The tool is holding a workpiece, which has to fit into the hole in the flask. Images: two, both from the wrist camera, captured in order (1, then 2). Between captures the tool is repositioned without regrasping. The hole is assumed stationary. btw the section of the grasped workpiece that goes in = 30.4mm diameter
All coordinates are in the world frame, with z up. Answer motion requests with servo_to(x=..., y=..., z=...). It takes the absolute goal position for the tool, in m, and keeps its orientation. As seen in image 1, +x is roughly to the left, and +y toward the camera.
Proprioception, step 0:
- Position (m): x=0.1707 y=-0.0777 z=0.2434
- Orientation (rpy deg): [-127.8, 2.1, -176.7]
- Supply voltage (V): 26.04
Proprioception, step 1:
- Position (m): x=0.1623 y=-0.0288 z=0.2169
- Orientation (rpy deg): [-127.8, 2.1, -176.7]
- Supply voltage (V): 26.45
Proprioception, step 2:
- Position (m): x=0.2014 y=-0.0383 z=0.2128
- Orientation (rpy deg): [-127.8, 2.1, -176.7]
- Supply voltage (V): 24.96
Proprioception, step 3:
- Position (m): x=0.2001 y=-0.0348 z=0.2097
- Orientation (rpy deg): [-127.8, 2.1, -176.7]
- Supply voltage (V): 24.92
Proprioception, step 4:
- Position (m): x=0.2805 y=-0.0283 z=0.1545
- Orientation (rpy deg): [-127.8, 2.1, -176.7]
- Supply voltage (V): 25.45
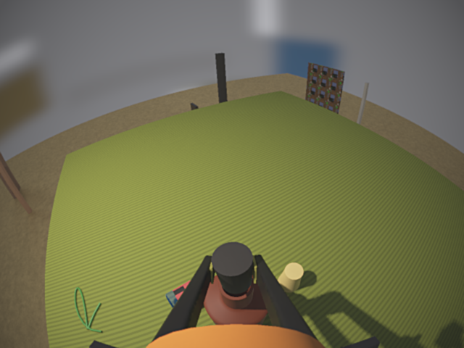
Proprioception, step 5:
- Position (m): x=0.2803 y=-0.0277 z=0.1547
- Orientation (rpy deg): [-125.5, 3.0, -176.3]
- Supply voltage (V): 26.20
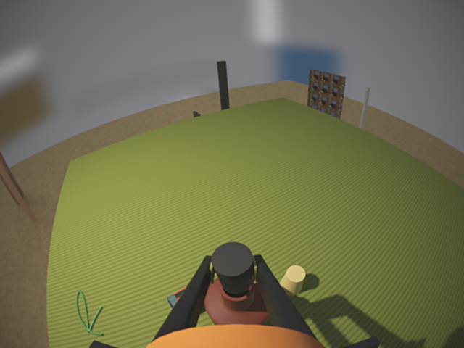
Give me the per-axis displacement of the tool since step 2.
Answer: x=0.0789 y=0.0106 z=-0.0581
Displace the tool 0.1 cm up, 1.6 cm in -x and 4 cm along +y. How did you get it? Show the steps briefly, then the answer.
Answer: Now at x=0.2803 y=-0.0277 z=0.1547
Move by x=-0.0160 y=0.0400 z=0.0010
x: 0.2803 - 0.0160 = 0.2643
y: -0.0277 + 0.0400 = 0.0123
z: 0.1547 + 0.0010 = 0.1557
Answer: servo_to(x=0.2643, y=0.0123, z=0.1557)
